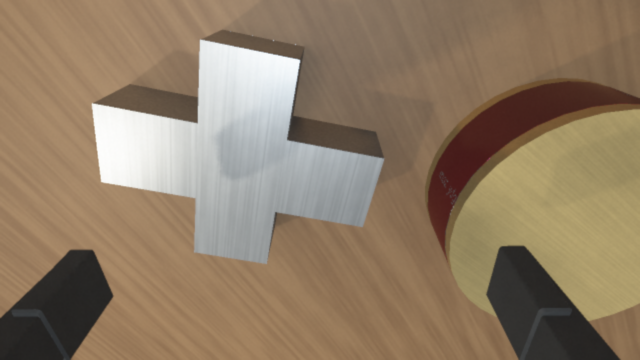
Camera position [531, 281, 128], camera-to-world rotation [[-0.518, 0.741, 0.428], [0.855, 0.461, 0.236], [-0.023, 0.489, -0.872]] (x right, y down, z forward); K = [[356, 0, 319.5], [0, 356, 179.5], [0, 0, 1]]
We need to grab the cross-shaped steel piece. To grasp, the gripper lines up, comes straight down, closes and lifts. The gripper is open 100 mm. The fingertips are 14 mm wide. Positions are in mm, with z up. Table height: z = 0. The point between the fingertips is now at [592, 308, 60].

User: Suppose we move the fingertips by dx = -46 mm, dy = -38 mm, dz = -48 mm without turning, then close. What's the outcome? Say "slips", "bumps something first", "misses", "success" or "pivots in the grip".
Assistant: slips

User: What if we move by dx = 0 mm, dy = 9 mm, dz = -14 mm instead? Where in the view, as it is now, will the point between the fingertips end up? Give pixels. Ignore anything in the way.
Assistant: [326, 251]

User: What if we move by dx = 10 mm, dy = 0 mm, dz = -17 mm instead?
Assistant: [283, 253]

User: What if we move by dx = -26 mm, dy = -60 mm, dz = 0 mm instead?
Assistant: [85, 56]

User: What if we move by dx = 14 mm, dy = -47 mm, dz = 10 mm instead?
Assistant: [71, 258]
